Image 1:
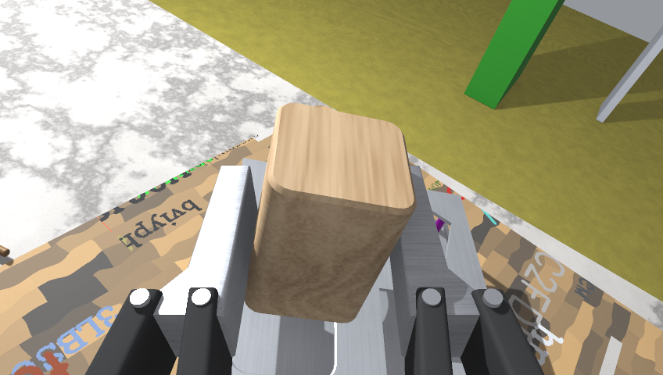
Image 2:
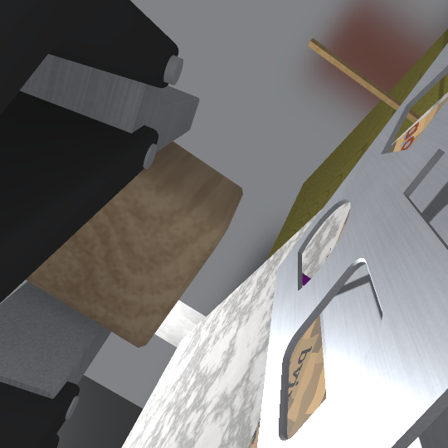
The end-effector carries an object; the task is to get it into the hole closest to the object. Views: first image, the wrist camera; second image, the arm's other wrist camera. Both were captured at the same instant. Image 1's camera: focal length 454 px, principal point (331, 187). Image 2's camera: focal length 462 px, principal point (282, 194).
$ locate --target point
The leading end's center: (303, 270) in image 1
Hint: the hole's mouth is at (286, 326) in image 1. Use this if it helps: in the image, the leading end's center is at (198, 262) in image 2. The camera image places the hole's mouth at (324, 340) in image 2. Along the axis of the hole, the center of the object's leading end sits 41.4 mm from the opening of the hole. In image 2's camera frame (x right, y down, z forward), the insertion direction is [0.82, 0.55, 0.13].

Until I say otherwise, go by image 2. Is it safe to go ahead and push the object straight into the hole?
Yes. It's lined up and straight, so slide it straight in.
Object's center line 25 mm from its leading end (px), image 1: (318, 227)
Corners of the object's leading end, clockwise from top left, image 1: (257, 223), (350, 238), (354, 323), (245, 309)
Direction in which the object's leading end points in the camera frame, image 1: [-0.24, 0.70, 0.68]
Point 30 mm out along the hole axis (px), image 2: (235, 283)
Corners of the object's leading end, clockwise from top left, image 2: (245, 189), (225, 235), (140, 353), (179, 282)
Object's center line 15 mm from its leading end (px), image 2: (150, 232)
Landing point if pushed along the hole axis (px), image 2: (323, 341)
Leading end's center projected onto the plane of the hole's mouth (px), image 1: (285, 325)
